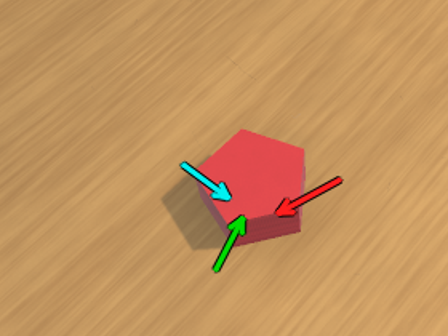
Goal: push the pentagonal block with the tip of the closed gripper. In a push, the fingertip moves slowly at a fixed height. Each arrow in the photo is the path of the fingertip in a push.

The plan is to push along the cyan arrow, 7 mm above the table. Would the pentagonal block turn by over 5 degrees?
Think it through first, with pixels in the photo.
The push goes from (183, 165) to (227, 197).
In the photo, it goes mostly right.
The center of mass is at (255, 188). Projected to the push's height, it's at (256, 193).
The push's line passes below the center of mass.
Pushing right, below the center of mass, turns it counterclockwise.
Answer: Yes.
